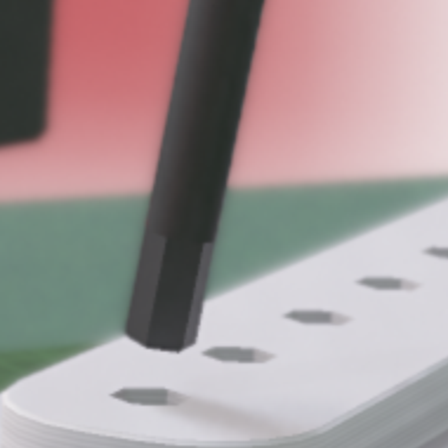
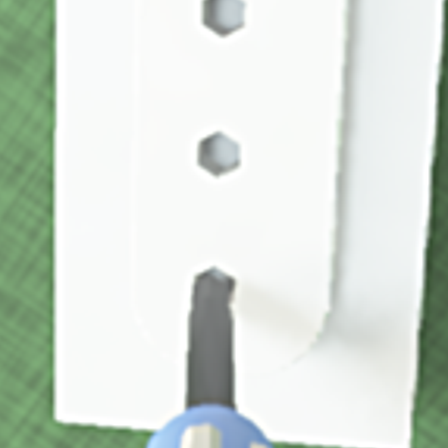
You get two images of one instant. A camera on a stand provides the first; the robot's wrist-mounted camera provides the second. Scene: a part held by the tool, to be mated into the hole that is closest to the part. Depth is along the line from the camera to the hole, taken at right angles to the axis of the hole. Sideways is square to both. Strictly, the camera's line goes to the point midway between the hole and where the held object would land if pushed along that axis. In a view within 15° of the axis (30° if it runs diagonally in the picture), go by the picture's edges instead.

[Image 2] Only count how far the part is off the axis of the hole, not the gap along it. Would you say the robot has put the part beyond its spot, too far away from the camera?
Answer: No
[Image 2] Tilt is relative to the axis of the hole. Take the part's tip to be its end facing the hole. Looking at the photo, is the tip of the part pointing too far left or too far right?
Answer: It's pointing too far left.
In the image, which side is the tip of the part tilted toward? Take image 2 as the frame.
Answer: Left
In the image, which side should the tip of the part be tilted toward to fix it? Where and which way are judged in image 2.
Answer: Right
